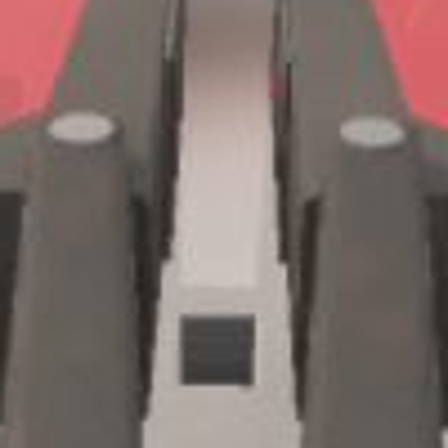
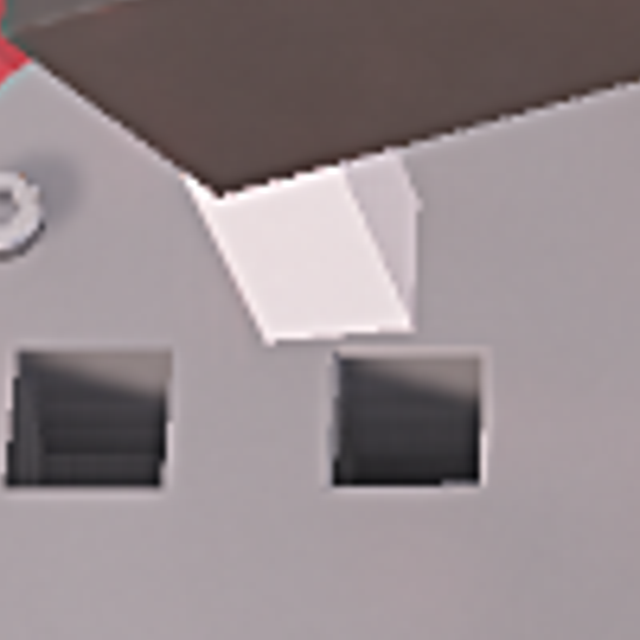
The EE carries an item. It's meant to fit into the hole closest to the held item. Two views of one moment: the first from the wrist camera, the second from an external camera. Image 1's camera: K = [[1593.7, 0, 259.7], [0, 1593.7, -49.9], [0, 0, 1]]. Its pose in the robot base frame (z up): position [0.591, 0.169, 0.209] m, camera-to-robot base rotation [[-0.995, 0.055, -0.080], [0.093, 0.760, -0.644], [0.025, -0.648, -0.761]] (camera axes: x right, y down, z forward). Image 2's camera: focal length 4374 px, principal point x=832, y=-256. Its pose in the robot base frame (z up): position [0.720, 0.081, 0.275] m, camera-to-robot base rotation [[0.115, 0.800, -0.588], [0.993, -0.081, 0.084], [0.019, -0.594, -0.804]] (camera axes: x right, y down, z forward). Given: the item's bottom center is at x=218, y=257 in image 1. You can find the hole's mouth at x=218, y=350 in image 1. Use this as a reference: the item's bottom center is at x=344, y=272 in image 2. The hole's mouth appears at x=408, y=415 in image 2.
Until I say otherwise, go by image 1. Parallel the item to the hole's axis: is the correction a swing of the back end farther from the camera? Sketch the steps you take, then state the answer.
If it were straight, the item would be seen about 30° from end-on
It's seen about 39° from end-on
Its back end leans 39 - 30 = 9° farther from the camera, so its bottom points closer to the camera
Answer: No
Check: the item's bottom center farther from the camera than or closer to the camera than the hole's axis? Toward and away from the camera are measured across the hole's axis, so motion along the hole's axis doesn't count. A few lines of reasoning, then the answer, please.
Image 1: bottom at x=218, y=257, hole at x=218, y=350
Image 2: bottom at x=344, y=272, hole at x=408, y=415
Let g be the gap along the axis, d the offset away from image 1's camera, and s the offset to the right in image 1
s ≈ -0.1 mm
In image 1 it looks 11.1 mm out along the axis: 0.44 g + 0.9 d = 11.1
In image 2 it looks -2.8 mm across the axis (right is positive): -0.99 d + 0.14 s = -2.8
Solving: g = 19.5 mm, d = 2.8 mm
Answer: Farther
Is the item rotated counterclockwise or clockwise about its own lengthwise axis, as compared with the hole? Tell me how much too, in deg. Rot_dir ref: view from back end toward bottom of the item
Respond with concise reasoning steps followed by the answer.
Across its bottom, its midline runs from x=181, y=256 to x=255, y=258
Matched to the hole, that would run from x=181, y=256 to x=255, y=258
So it's rolled about 0°
Answer: 0°
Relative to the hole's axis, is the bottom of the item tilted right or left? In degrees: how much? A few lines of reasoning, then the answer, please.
Bottom at x=218, y=257
30 mm back along its center line: x=226, y=82
If it were straight, that would be at x=220, y=118
The difference has a component of 5.6 px right
At about 9.15 px/mm, that's 5.6 / 9.15 = 0.6 mm
Its back end leans asin(0.6 / 30) = 1° that way, so its bottom points left
Answer: Left, 1°
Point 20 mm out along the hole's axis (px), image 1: x=218, y=274
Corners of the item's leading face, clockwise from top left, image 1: x=182, y=227, x=255, y=229, x=255, y=287, x=180, y=286
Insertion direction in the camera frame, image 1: [-0.03, 0.65, 0.76]
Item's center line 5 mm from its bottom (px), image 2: x=325, y=231
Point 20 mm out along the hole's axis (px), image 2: x=389, y=263
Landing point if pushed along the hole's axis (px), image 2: x=364, y=417
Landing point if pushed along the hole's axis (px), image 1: x=217, y=330
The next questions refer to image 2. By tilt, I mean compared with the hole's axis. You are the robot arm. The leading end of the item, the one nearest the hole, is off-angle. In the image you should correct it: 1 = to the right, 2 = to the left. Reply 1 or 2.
2
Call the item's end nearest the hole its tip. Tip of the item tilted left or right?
Right
